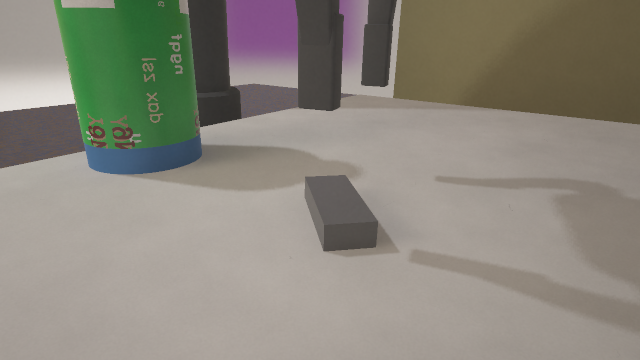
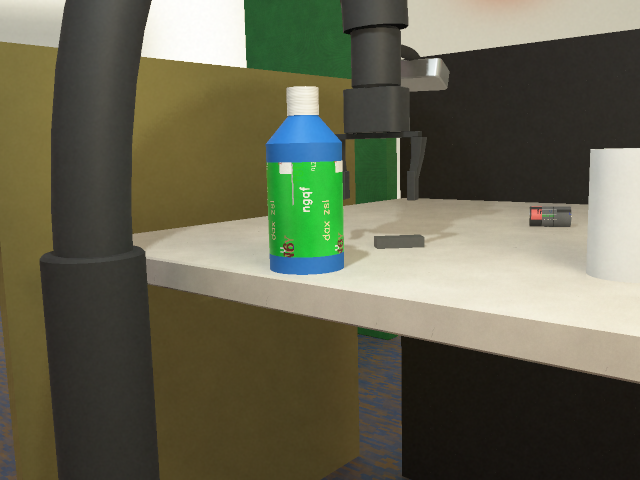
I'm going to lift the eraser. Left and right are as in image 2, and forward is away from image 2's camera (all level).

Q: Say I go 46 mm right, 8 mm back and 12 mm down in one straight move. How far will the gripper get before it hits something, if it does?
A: All the way
